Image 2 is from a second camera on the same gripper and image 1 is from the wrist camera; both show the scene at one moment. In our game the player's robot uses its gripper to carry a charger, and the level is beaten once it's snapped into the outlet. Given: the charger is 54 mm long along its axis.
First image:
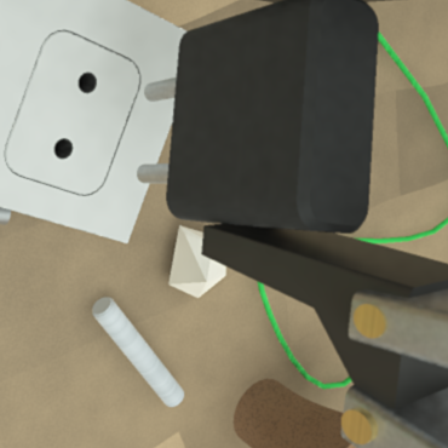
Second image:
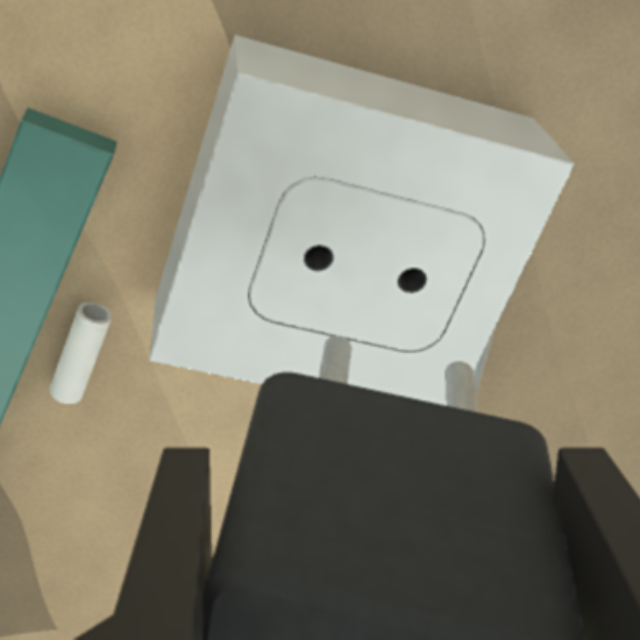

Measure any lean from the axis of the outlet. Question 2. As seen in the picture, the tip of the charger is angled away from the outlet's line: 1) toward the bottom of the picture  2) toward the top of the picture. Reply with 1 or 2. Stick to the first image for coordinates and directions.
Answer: 1
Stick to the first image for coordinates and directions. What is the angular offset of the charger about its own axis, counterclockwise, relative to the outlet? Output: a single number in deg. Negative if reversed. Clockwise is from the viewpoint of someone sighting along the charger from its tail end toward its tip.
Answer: 9.3
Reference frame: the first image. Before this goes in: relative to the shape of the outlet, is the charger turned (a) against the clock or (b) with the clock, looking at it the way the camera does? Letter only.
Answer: a
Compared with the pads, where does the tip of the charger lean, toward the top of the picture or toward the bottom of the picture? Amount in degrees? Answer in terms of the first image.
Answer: down, 9.6°
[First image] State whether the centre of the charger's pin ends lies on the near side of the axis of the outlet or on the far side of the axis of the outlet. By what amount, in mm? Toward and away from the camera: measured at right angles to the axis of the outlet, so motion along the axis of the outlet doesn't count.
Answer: far side, 3.0 mm
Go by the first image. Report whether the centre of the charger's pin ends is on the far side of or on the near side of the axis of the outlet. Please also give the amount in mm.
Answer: far side, 3.0 mm
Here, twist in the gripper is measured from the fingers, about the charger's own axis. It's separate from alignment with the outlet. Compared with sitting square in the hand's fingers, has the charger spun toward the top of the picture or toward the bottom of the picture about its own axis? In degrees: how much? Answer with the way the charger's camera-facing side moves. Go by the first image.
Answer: up, 7.8°
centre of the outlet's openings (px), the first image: (75, 115)
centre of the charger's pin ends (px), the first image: (146, 132)
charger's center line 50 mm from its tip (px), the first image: (326, 112)
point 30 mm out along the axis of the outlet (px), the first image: (133, 132)
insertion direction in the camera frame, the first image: [-0.44, -0.18, 0.88]
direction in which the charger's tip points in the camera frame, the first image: [-0.48, 0.04, 0.87]
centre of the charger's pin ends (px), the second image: (398, 358)
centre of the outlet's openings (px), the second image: (365, 269)
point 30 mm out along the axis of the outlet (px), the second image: (396, 370)
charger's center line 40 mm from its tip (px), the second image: (389, 564)
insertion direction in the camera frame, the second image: [-0.05, -0.41, 0.91]
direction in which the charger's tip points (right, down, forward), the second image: [0.17, -0.37, 0.92]
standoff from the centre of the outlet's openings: 30.8 mm
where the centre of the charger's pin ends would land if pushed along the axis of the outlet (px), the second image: (366, 255)
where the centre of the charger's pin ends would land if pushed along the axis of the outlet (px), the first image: (85, 116)
